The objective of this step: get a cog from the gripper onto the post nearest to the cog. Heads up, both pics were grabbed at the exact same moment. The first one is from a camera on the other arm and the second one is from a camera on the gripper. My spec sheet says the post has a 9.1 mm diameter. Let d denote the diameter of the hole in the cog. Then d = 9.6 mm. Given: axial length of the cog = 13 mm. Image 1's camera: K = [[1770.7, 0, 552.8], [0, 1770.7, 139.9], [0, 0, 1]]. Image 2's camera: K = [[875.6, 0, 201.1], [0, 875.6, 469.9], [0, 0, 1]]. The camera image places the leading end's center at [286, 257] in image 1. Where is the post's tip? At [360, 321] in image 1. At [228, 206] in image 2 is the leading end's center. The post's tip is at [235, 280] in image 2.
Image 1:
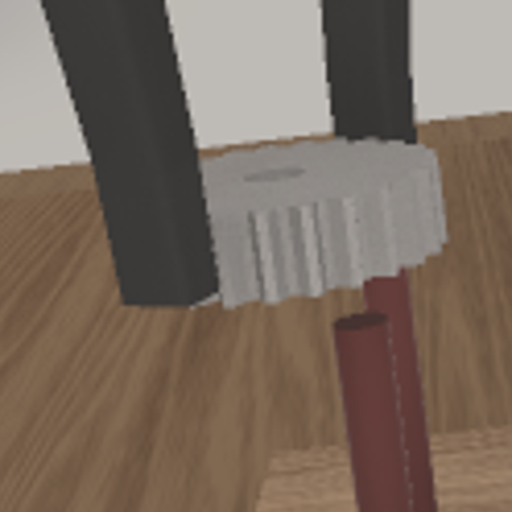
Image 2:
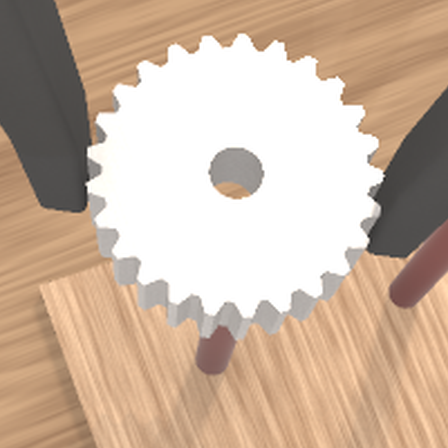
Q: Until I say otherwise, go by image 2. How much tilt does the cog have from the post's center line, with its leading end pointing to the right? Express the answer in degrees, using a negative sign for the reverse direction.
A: 0
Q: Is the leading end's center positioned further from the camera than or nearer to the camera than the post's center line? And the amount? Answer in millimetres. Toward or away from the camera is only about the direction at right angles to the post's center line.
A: further, 9.3 mm
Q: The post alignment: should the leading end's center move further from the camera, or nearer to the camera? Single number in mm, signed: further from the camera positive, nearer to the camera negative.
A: -9.3
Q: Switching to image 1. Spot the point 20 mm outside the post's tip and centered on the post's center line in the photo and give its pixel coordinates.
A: [343, 199]
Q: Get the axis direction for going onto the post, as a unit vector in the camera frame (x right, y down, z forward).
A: [0.10, 0.97, 0.20]
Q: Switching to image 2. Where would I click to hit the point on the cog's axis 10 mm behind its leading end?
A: [234, 181]
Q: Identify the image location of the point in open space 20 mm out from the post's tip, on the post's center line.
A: [247, 240]
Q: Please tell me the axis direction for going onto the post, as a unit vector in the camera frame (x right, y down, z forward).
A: [-0.06, 0.13, 0.99]
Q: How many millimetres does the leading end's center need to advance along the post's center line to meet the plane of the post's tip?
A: 11.4 mm
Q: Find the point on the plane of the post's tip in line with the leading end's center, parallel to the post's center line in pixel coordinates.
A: [223, 231]
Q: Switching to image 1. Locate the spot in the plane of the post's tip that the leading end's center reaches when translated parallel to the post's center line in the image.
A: [295, 326]
